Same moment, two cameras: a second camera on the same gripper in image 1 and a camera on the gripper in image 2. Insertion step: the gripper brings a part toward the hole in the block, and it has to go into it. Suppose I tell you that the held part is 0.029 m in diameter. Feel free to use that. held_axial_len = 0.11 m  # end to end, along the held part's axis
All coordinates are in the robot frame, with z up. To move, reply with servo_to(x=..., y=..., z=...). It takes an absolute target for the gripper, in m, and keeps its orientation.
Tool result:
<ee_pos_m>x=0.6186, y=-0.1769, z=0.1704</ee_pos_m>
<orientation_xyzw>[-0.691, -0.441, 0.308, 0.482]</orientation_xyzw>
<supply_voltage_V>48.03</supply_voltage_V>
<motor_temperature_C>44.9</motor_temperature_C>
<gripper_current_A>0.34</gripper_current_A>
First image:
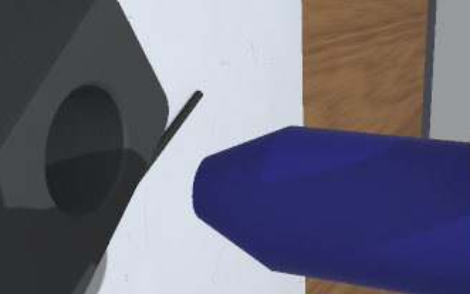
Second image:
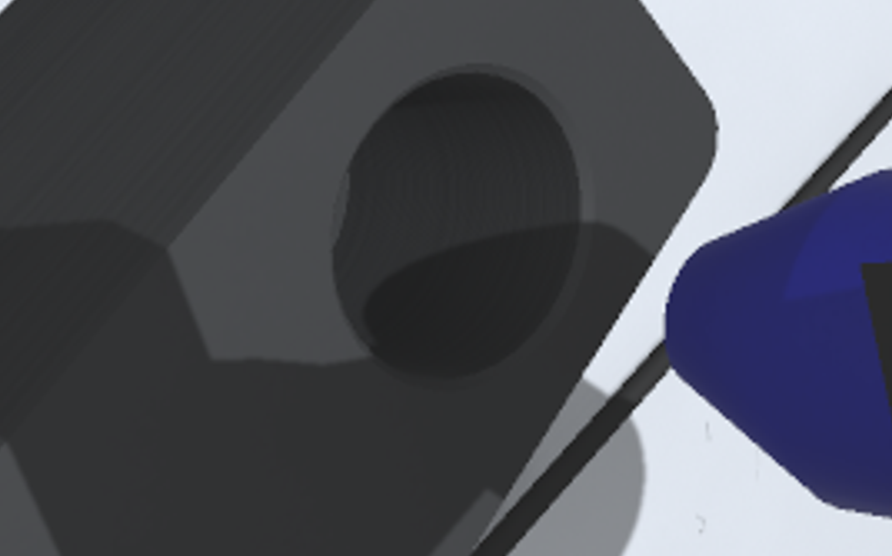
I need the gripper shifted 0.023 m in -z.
servo_to(x=0.6186, y=-0.1769, z=0.1474)
